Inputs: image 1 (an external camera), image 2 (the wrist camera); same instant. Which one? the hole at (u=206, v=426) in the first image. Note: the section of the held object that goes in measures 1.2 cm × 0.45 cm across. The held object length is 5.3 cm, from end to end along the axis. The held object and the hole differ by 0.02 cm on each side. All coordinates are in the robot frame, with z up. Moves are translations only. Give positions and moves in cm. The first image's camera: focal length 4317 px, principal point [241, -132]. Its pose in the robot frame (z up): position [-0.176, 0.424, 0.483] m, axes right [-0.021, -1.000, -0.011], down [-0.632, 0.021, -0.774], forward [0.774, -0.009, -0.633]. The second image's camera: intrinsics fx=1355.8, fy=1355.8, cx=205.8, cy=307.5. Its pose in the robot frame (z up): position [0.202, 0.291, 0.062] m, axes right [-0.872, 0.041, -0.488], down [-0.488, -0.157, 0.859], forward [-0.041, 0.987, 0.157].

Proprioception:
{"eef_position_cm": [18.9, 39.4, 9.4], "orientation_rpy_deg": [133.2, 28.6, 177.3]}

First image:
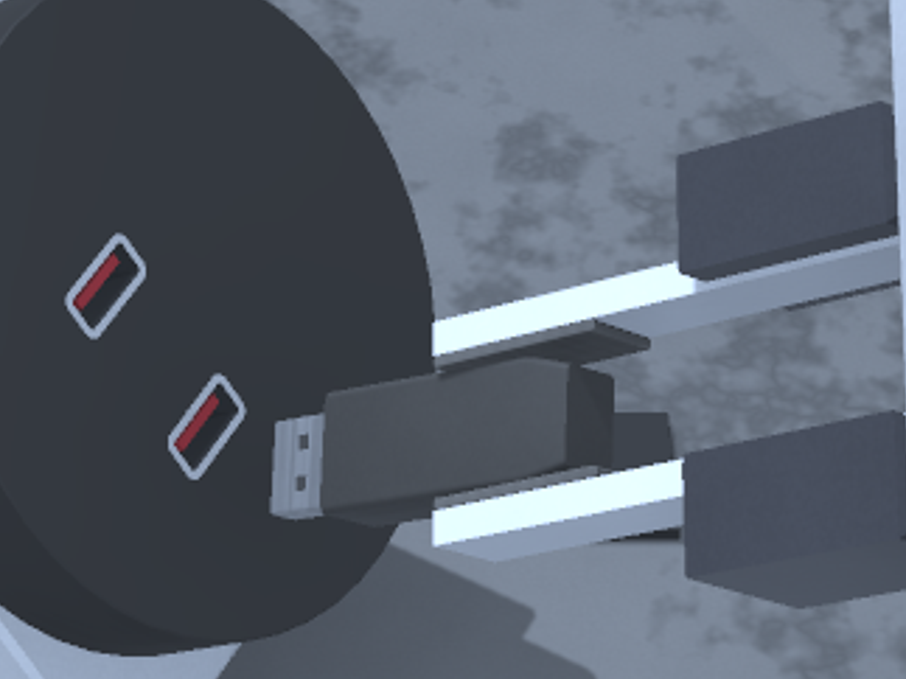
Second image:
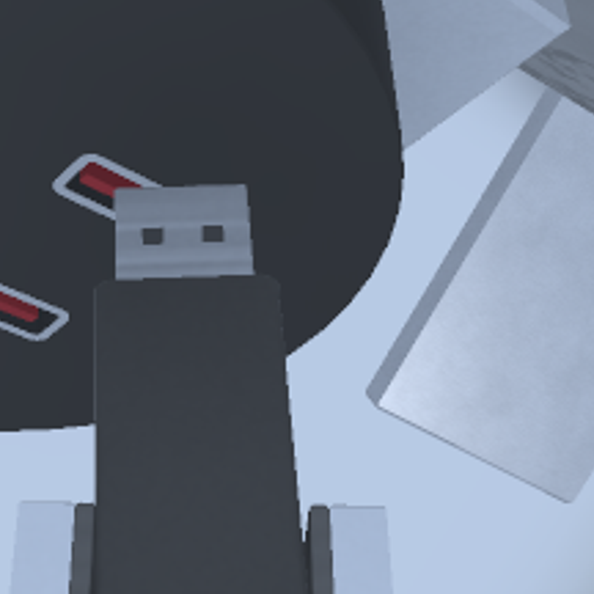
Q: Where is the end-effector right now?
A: [18.9, 39.4, 9.4]
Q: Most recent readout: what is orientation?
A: [133.2, 28.6, 177.3]
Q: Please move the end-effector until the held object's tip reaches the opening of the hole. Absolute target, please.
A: [19.4, 40.4, 9.7]
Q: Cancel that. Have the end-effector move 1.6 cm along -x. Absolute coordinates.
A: [17.3, 39.4, 9.4]
